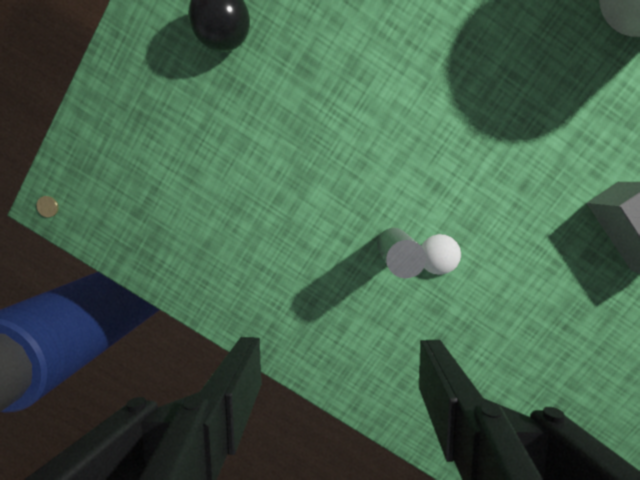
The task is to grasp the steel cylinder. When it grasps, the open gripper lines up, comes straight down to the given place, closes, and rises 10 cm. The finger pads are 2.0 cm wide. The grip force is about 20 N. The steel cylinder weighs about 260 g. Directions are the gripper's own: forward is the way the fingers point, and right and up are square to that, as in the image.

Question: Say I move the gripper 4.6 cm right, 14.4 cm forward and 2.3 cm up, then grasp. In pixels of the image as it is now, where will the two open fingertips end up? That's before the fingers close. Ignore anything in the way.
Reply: (359, 241) and (441, 241)

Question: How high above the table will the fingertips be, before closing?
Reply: 2.9 cm

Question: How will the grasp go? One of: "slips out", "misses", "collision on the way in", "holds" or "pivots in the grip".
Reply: holds

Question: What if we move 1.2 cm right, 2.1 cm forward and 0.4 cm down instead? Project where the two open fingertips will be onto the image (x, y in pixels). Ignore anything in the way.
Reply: (296, 346) and (435, 348)

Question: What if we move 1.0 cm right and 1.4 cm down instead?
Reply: (287, 394) and (444, 398)
